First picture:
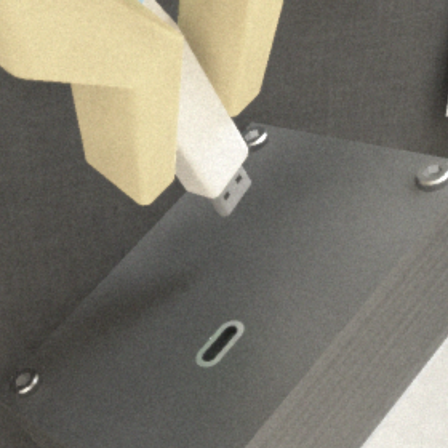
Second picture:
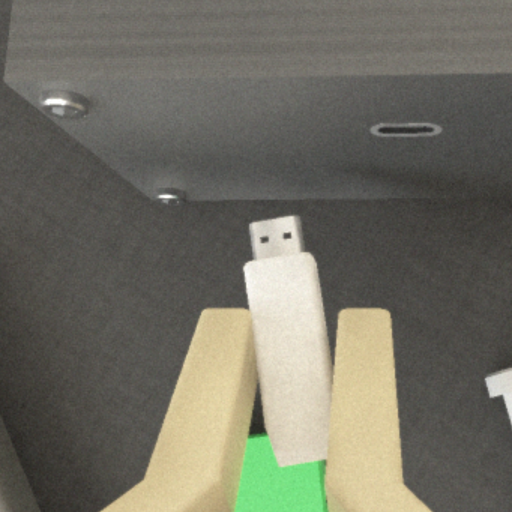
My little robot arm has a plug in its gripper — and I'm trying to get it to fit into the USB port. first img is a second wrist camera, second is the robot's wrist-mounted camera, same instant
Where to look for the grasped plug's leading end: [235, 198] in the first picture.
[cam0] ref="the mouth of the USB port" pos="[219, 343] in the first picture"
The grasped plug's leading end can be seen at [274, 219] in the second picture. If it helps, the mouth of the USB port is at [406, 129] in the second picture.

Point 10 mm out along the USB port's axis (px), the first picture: [198, 303]
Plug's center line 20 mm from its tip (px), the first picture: [181, 113]
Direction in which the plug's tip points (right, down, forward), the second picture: [-0.17, -0.96, 0.21]
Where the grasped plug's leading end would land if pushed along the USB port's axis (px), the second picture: [276, 153]
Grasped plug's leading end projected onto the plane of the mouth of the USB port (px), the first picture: [255, 246]
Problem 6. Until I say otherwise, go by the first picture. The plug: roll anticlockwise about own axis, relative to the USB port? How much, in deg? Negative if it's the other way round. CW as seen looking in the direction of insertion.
-1
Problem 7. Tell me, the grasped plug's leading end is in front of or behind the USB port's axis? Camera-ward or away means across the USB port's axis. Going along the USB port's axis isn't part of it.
Behind
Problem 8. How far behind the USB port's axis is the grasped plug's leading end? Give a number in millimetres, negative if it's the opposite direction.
19.5
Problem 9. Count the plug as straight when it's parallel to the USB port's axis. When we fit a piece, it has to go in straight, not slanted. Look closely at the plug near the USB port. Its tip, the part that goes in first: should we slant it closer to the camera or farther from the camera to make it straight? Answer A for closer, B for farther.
A
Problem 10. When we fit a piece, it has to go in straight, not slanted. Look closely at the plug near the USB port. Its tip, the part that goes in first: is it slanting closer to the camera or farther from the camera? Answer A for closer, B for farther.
B
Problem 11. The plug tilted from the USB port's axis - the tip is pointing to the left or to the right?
Right
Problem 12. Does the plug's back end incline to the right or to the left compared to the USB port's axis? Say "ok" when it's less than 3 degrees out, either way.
Left
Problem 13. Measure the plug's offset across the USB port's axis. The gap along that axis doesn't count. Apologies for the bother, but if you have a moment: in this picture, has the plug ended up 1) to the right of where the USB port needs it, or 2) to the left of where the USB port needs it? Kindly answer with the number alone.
1
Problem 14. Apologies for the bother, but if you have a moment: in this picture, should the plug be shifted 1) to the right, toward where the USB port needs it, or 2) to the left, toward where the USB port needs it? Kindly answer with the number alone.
2
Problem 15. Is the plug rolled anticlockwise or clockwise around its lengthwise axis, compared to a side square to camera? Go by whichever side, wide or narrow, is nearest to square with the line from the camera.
Anticlockwise
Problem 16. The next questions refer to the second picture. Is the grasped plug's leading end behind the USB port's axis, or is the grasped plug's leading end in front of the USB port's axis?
Behind
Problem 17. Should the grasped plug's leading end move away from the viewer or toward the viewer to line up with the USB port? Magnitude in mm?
Toward, 11.9 mm
